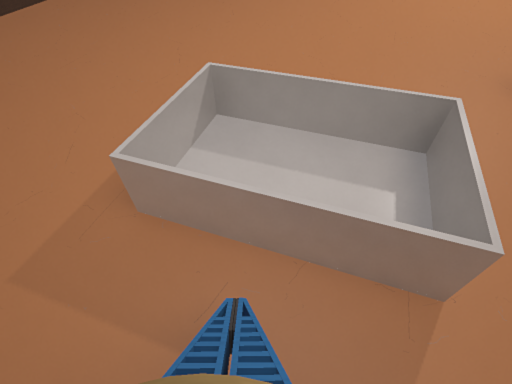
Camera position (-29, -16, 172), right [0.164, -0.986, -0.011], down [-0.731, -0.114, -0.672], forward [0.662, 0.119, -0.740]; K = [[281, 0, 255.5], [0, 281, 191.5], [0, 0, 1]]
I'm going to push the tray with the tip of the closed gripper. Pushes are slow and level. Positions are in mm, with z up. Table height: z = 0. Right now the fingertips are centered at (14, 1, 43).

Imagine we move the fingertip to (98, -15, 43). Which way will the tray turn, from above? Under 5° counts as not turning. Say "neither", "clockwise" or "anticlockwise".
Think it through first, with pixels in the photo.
The push goes from (236, 308) to (288, 180).
In the photo, it goes mostly up.
The center of mass is at (298, 163). Projected to the push's height, it's at (301, 139).
The push's line passes through the center of mass.
Pushing up, through the center of mass, slides it with almost no turn.
Answer: neither
